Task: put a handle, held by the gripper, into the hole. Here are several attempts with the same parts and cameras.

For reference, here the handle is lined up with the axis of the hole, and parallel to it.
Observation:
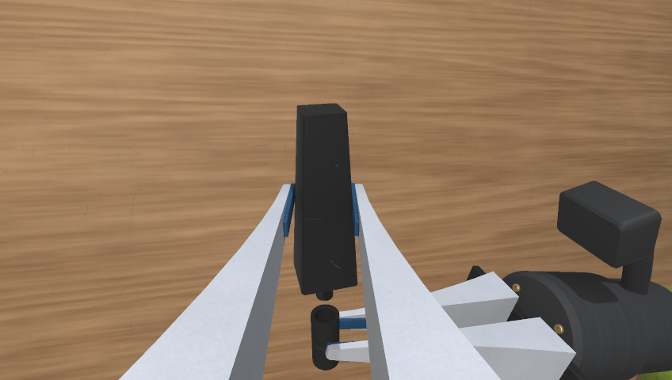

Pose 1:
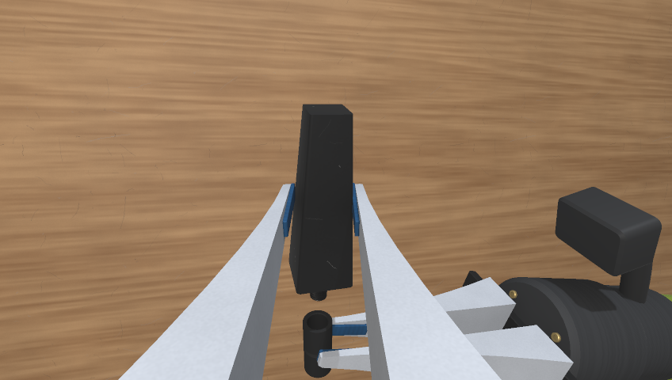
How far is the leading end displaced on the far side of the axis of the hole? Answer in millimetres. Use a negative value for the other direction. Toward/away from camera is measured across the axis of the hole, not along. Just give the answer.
4.5
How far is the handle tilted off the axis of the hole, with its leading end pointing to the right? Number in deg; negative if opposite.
-2
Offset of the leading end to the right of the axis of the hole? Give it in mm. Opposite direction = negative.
0.5

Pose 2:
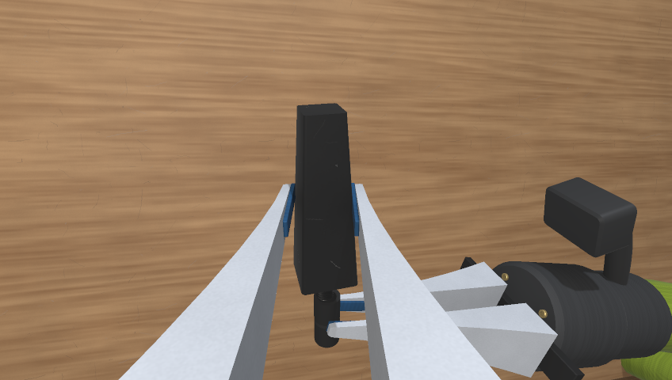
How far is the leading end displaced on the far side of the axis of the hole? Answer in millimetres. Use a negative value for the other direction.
-15.3
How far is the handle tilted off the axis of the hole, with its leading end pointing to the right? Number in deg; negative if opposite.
1
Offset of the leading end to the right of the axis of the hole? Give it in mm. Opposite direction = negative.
-1.1

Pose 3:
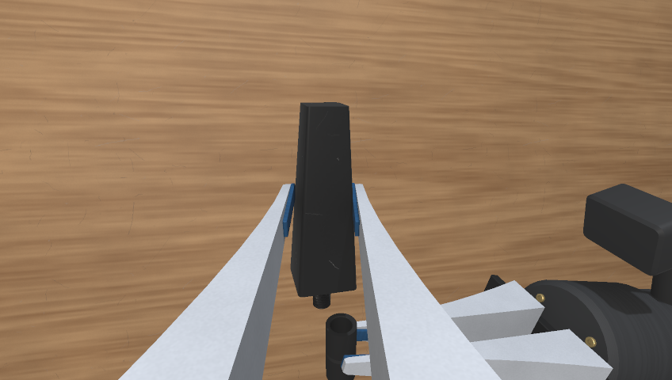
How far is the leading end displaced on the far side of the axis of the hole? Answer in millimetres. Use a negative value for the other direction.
5.4
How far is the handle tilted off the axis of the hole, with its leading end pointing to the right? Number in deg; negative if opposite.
-1
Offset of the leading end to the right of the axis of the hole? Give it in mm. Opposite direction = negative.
-8.6

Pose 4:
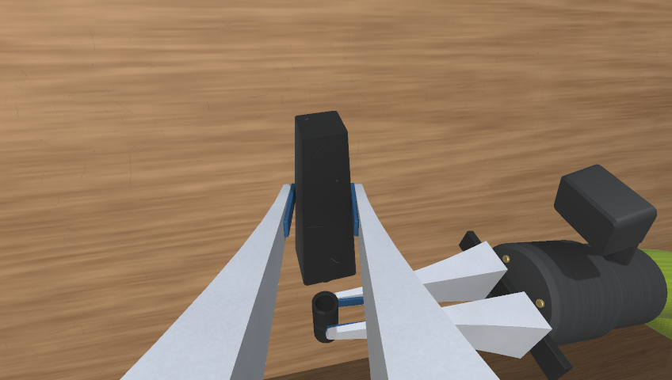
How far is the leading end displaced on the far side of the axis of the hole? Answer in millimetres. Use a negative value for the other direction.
4.7
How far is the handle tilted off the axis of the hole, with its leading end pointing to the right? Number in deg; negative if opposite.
0
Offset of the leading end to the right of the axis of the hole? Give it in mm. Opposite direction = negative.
0.4

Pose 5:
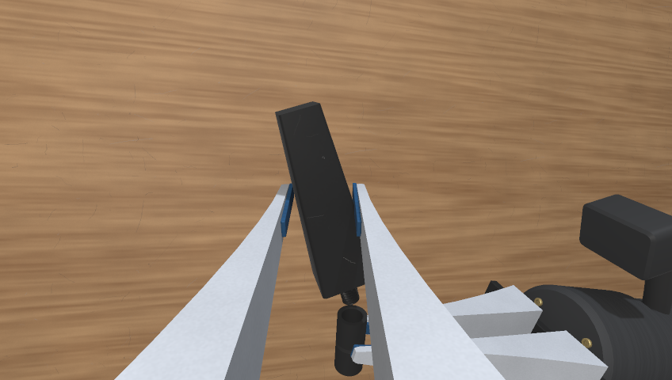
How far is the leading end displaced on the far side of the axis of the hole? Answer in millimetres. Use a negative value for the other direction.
-1.3
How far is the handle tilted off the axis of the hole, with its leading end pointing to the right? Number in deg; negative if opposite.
17
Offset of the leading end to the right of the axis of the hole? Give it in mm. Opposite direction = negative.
-1.1

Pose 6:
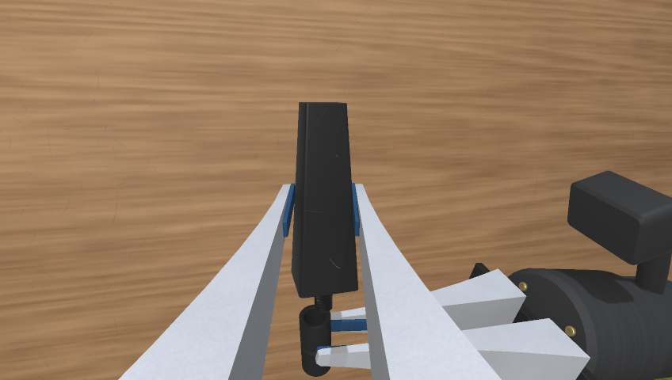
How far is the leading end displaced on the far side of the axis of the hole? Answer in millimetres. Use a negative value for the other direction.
1.9
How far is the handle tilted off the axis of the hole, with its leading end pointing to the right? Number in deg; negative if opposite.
-1
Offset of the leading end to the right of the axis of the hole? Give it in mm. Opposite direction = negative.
3.8

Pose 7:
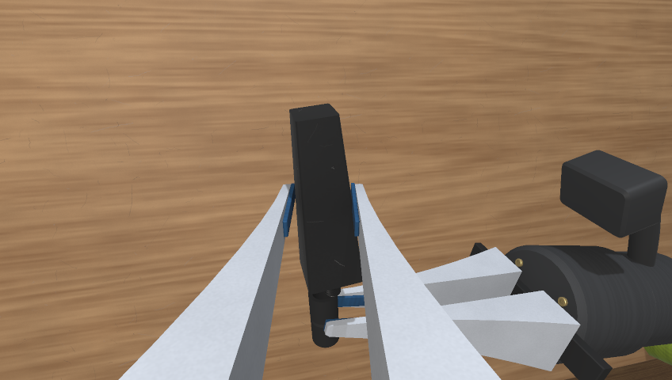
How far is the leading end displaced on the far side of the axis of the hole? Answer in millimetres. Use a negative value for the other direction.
-0.5
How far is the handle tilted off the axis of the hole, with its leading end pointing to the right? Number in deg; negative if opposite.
2
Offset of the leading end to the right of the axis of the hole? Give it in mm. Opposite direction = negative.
4.7
